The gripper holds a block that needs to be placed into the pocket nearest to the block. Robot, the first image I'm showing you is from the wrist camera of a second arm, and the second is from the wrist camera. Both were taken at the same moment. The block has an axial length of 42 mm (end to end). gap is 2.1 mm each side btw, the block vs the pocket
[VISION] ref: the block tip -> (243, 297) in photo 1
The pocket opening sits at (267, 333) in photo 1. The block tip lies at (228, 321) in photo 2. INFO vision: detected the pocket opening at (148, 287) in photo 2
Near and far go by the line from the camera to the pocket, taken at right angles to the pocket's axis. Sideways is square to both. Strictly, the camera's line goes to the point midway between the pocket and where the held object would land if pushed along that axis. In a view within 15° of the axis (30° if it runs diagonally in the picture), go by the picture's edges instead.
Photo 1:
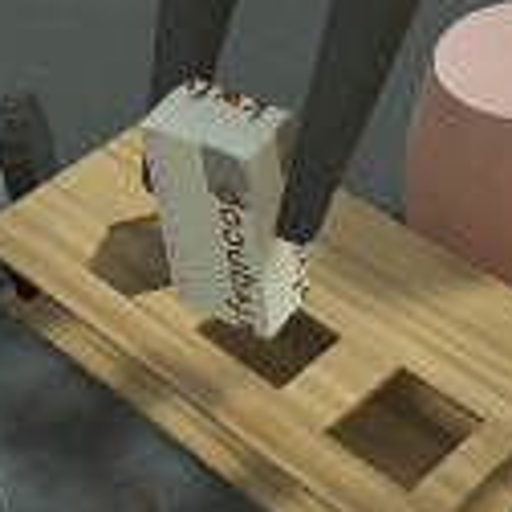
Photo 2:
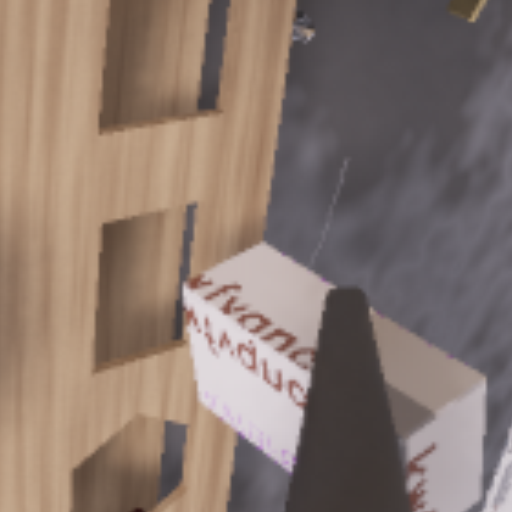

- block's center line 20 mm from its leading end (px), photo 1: (231, 218)
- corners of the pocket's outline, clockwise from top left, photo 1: (192, 329), (256, 279), (343, 337), (278, 390)
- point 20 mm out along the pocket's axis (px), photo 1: (254, 260)
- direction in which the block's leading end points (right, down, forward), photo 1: [0.02, 0.62, 0.78]
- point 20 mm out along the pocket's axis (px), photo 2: (232, 353)
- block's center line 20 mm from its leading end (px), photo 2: (322, 387)
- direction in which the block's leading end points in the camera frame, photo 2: [-0.67, -0.29, 0.68]
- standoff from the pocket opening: 0.014 m
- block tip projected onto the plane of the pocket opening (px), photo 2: (172, 279)
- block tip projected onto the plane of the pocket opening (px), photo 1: (253, 346)
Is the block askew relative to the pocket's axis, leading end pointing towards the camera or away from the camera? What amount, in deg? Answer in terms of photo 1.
1.0° away
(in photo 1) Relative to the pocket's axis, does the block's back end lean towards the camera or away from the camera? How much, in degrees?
1.0° towards
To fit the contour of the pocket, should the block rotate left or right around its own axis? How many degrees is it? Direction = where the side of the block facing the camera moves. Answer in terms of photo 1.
13.3° left
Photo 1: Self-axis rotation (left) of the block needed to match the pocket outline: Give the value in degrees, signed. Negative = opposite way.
13.3
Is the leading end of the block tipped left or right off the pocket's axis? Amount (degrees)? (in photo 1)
1.9° left
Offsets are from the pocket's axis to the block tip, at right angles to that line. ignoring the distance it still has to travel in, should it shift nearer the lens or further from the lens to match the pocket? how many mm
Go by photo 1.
further from the lens, 3 mm
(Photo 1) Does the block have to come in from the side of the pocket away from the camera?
No
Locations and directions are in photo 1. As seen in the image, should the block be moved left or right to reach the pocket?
Right
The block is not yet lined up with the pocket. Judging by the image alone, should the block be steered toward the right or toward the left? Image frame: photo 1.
Toward the right
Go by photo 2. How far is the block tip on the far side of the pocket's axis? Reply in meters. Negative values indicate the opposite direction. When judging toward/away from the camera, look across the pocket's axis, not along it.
0.003
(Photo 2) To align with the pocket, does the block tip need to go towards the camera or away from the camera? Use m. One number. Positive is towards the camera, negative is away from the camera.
0.003
